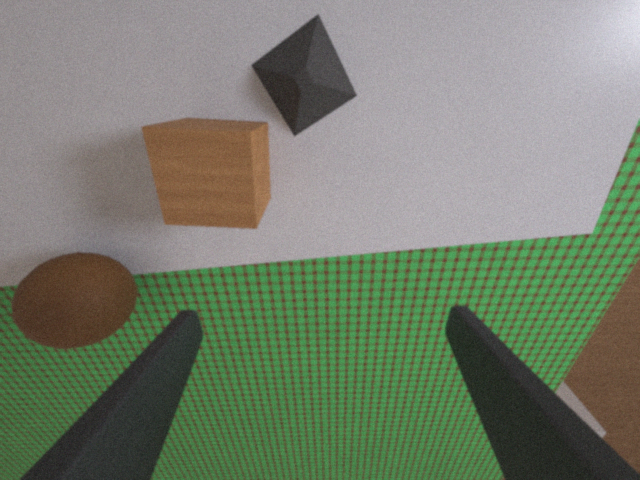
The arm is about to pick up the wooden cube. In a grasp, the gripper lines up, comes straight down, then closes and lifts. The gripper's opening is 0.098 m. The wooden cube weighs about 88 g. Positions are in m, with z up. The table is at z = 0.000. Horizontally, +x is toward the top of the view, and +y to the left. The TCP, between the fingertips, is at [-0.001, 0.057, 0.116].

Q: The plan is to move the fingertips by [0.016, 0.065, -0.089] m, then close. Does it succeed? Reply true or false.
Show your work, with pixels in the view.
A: Open fingertips: [148, 203] and [297, 201]
Their height above the table: 0.027 m
Way in: clear.
The fingers overlap it by 0.026 m from their tips.
Width at the pads: 0.053 m
Once gripped, the pads press on it head-on.
Weight: about 88 g
Center of mass: [219, 169], 0.023 m horizontally from the middle of where it's gripped
The pads can hold that.
Answer: true

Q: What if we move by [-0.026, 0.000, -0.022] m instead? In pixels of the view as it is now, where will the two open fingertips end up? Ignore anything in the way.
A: [227, 328] and [418, 325]

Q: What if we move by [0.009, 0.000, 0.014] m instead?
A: [178, 332] and [471, 328]
